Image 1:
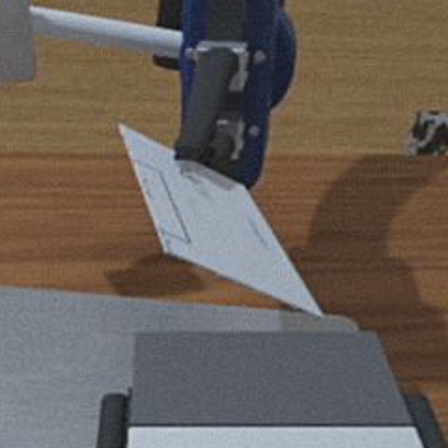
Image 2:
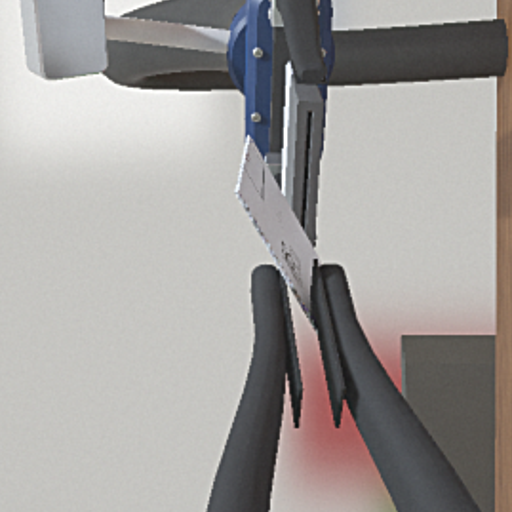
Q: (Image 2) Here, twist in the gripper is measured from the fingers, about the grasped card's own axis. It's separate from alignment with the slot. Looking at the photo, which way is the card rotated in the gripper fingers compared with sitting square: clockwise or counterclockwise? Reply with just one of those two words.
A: counterclockwise

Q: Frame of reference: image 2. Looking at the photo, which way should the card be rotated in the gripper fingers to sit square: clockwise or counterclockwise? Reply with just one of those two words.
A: clockwise

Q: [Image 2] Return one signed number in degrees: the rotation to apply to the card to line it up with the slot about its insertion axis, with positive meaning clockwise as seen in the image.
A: 30.7

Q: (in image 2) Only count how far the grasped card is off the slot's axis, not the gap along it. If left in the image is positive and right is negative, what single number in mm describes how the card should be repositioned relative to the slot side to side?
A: -7.1 mm

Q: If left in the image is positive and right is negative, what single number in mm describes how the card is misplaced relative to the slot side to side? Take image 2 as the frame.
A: +7.1 mm

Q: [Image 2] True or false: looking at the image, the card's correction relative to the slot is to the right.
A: True

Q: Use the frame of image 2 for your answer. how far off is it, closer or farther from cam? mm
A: closer, 1.8 mm

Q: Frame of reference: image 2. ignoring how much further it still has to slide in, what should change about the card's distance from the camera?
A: make it farther

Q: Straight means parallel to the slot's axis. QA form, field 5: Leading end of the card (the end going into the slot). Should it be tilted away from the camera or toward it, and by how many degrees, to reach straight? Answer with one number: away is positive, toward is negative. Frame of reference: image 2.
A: -11.5°

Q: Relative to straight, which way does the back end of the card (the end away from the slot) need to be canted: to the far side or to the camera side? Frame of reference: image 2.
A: Far side
